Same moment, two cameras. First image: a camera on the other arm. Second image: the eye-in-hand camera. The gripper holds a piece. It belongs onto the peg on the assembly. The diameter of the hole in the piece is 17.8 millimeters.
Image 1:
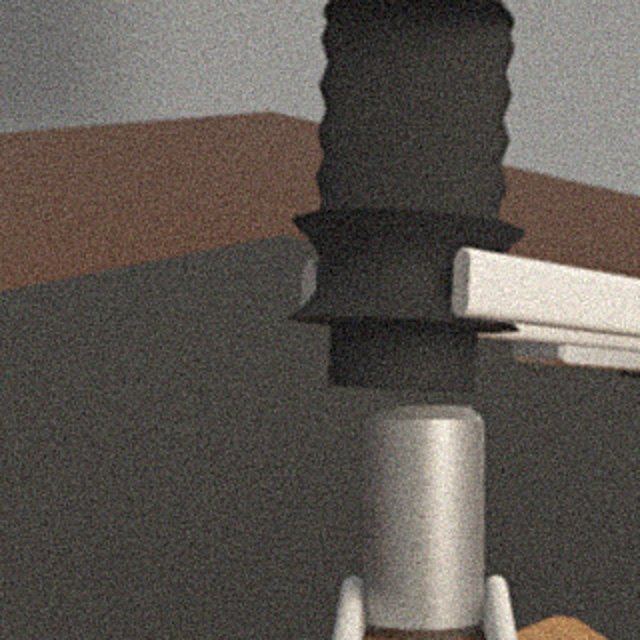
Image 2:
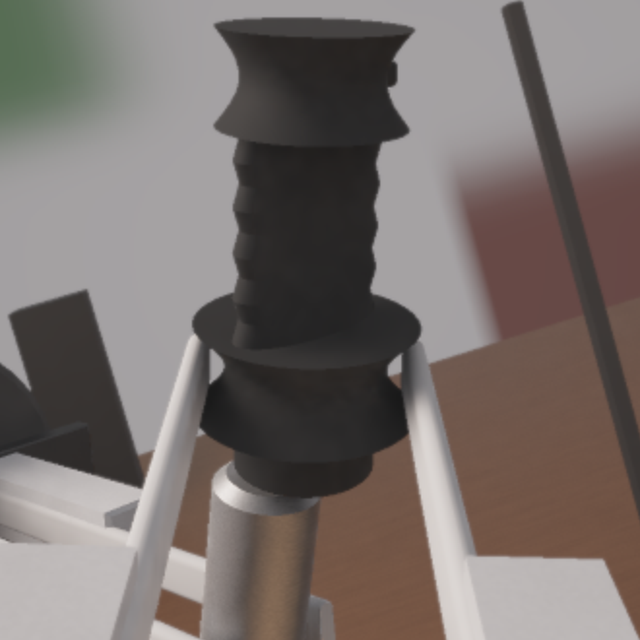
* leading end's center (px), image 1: (401,389)
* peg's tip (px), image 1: (424,407)
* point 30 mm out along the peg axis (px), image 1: (423,200)
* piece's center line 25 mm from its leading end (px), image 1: (409,219)
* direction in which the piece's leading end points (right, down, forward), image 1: [-0.05, 1.00, 0.08]
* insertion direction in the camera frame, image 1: [0.00, 1.00, 0.03]
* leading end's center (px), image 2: (303,462)
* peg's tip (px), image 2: (268,474)
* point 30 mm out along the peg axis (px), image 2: (285,297)
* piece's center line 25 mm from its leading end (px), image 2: (306,313)
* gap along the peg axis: 3 mm
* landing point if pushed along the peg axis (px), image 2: (301,478)
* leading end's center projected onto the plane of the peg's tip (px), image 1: (401,408)
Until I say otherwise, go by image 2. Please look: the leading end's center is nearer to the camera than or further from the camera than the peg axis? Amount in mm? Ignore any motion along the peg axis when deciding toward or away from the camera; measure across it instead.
0 mm
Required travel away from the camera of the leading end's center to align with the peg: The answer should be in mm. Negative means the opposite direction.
0
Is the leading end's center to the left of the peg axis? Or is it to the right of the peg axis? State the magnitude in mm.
5 mm right
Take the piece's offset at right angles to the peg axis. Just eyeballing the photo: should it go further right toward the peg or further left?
It should go further left.
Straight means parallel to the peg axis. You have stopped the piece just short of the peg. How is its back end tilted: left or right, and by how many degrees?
Left, 4°
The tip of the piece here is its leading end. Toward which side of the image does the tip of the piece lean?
Right
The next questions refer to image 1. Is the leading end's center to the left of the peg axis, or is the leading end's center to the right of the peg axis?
left
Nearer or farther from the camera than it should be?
farther
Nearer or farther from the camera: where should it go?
nearer
